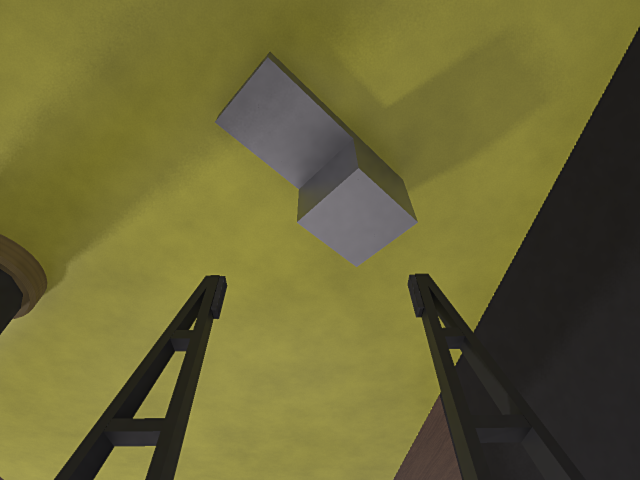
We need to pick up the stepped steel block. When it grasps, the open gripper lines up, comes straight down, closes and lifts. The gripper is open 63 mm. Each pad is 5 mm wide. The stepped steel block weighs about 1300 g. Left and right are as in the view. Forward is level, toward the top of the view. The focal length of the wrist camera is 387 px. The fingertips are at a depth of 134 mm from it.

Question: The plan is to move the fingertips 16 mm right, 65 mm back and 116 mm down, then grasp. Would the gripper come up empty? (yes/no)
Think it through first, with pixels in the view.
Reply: Open fingertips: [294, 228] and [385, 228]
Their height above the table: 22 mm
Way in: clear.
The fingers overlap it by 28 mm from their tips.
They meet a corner or a slope.
That's too steep for friction to hold.
Answer: yes
